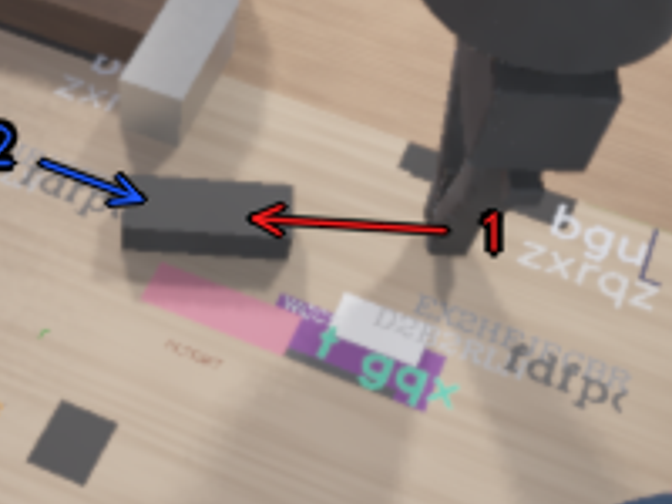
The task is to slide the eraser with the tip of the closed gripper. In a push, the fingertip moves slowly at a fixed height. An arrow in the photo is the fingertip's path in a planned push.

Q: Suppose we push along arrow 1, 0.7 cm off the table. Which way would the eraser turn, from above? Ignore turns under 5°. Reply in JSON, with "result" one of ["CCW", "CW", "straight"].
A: {"result": "straight"}
